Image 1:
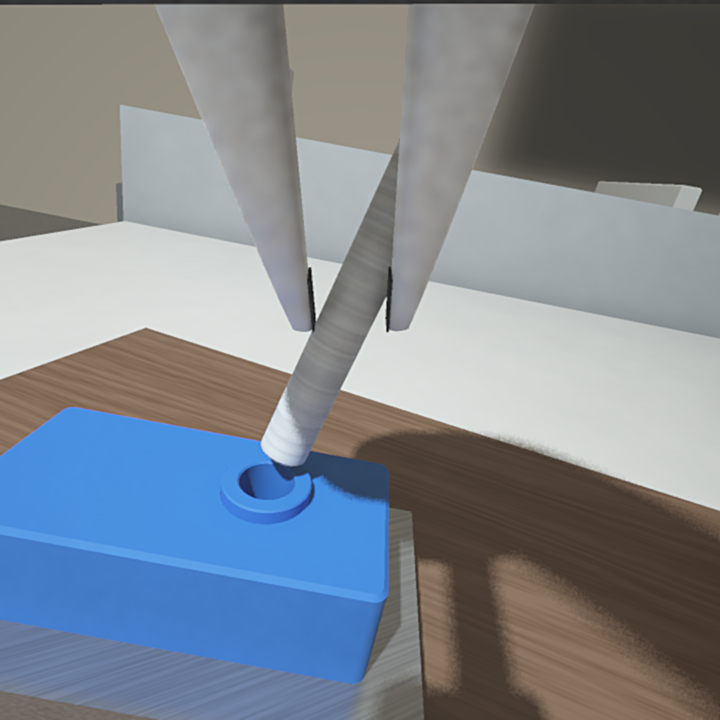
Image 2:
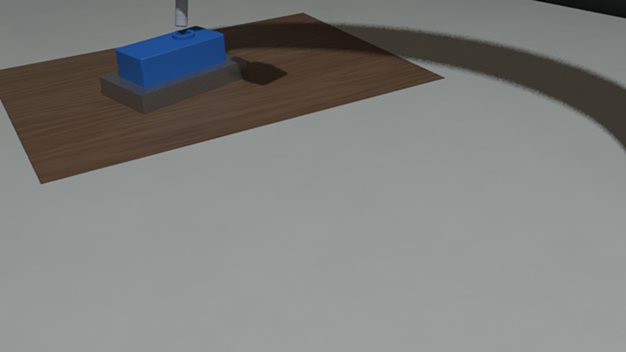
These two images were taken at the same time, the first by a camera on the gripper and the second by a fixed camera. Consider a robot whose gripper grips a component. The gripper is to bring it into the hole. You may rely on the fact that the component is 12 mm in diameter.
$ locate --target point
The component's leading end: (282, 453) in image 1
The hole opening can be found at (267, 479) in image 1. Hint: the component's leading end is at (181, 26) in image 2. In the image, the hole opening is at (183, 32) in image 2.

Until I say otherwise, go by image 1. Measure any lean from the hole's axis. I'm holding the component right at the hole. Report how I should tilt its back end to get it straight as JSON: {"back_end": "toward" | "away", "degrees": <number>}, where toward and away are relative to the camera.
{"back_end": "toward", "degrees": 5}

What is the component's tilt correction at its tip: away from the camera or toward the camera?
The tip needs 5° away from the camera.

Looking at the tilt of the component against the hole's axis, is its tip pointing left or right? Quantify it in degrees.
16 degrees left

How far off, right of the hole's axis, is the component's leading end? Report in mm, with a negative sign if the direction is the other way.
3

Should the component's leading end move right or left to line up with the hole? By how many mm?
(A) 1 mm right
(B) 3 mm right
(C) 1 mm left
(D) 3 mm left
D

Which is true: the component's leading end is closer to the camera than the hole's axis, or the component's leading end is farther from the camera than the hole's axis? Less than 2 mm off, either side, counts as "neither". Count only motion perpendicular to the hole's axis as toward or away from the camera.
Farther

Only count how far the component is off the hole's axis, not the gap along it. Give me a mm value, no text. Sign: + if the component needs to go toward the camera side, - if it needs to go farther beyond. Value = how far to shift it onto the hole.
5
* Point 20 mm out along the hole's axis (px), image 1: (275, 408)
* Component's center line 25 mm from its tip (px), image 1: (323, 367)
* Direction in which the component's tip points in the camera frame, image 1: [-0.43, 0.87, 0.26]
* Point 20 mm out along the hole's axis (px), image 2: (180, 12)
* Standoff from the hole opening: 4 mm
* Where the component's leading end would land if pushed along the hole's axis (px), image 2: (181, 31)
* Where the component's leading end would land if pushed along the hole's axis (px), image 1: (280, 468)
